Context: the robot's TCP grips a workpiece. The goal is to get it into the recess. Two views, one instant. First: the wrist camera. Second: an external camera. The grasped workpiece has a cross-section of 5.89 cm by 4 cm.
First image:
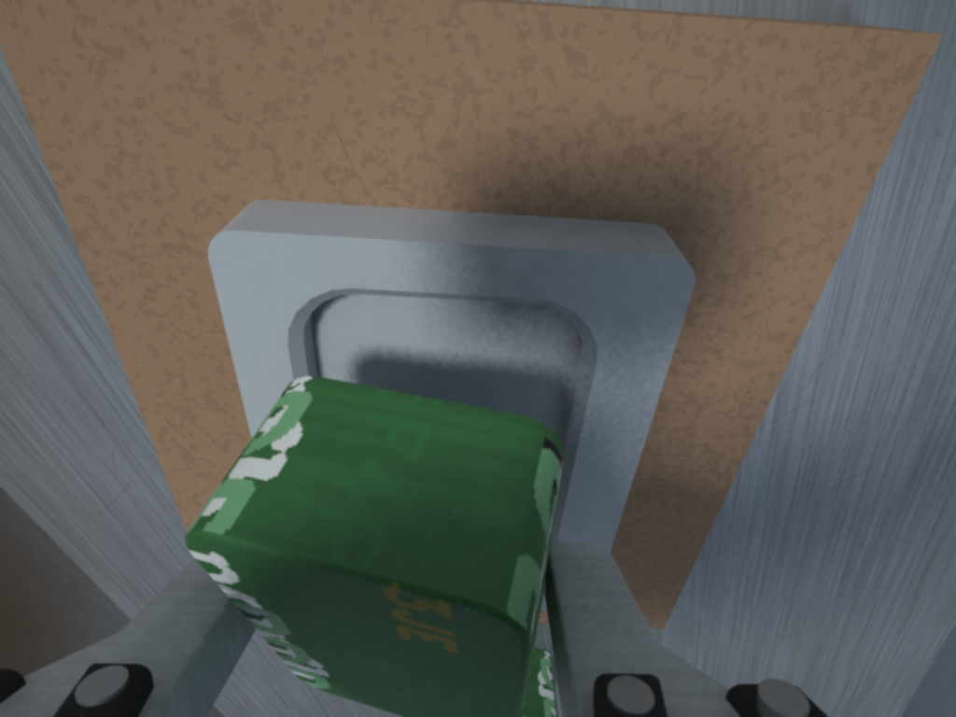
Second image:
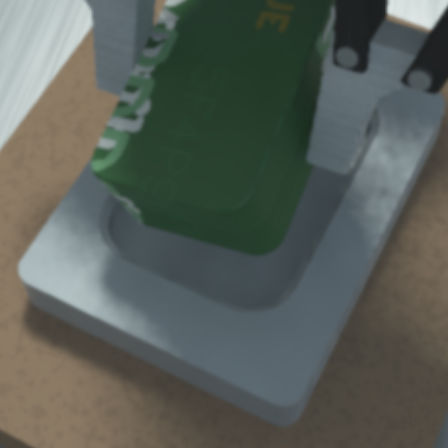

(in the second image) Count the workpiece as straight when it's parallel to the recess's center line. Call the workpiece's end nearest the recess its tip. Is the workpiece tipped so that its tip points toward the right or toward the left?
Its tip points toward the right.
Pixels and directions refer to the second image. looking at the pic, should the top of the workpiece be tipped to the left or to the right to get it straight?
right
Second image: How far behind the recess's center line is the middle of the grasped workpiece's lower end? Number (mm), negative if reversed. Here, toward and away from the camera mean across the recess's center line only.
2
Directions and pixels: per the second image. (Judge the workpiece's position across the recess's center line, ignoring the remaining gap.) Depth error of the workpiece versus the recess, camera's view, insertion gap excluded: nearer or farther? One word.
farther
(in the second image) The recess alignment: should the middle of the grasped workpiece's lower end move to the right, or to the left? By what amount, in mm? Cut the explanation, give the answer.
1 mm left
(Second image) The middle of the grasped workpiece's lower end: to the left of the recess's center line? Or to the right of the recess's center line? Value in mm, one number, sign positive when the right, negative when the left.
1
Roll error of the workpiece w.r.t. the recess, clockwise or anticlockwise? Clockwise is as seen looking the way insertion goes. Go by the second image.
anticlockwise
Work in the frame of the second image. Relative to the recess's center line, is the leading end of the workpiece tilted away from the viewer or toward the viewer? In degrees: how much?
3° away
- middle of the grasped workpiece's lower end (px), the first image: (434, 509)
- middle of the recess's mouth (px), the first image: (440, 457)
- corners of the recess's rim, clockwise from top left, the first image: (292, 296), (595, 313), (542, 567), (332, 557)
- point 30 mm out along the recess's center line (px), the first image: (426, 604)
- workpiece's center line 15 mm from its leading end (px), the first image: (402, 596)
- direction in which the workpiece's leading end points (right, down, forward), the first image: [0.26, -0.68, 0.68]
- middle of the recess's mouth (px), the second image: (242, 168)
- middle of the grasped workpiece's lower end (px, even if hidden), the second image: (245, 130)
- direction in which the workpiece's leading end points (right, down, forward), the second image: [0.33, 0.46, 0.83]
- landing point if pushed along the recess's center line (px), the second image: (245, 162)
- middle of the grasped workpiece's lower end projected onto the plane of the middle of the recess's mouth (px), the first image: (439, 449)
